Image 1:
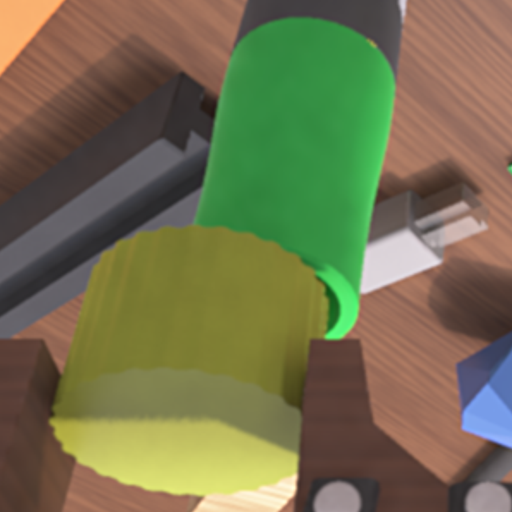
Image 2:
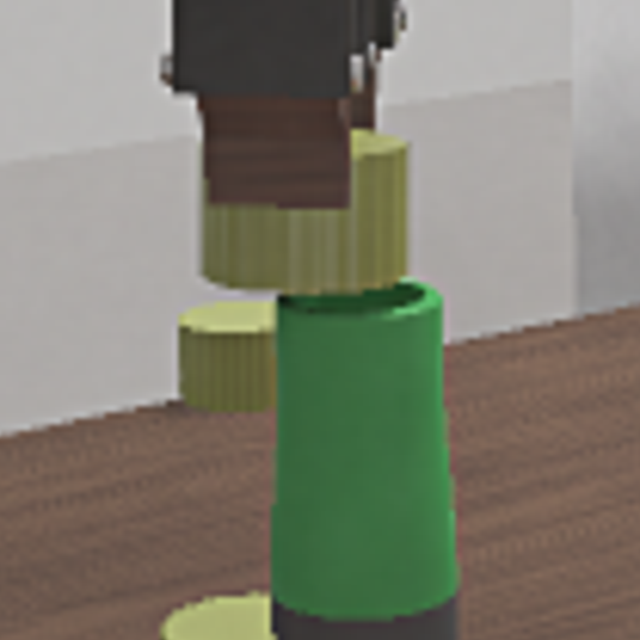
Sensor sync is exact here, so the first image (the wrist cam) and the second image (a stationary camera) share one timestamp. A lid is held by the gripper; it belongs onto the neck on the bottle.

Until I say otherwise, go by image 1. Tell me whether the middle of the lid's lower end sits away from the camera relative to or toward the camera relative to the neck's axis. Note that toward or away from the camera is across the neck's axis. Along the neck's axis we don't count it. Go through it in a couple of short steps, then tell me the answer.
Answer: Image 1: leading end at x=210, y=299, neck at x=267, y=304
Image 2: leading end at x=304, y=273, neck at x=358, y=295
Let g be the gap along the axis, d the offset away from image 1's camera, and s the offset to the right in image 1
s ≈ -7.6 mm
In image 1 it looks 0.6 mm out along the axis: 0.82 g + 0.57 d + 0.02 s = 0.6
In image 2 it looks -8.0 mm across the axis (right is positive): 0.93 d + 0.36 s = -8.0
Solving: g = 4.9 mm, d = -5.7 mm
=> Toward
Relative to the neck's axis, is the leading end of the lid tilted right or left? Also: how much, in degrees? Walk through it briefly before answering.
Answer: Leading end at x=210, y=299
20 mm back along its center line: x=185, y=436
If it were straight, that would be at x=176, y=435
The difference has a component of 8.8 px right
At about 8.48 px/mm, that's 8.8 / 8.48 = 1.0 mm
Its back end leans asin(1.0 / 20) = 3° that way, so its leading end points left
=> 3° left
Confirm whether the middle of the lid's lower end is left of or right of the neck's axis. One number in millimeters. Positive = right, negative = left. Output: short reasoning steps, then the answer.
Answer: Leading end at x=210, y=299, neck at x=267, y=304
Gap along the axis ≈ 4.9 mm
Pushed straight on, it lands at x=217, y=270
Its miss has a component of 55.3 px left
Scale that way ≈ 7.26 px/mm
Offset = 55.3 / 7.26 = 7.6 mm
=> -7.6
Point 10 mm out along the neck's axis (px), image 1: x=254, y=364
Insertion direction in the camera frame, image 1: [0.05, -0.70, 0.71]
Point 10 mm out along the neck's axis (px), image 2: x=356, y=231
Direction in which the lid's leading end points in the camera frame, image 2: [-0.01, 0.99, 0.15]
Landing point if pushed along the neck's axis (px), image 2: x=305, y=304
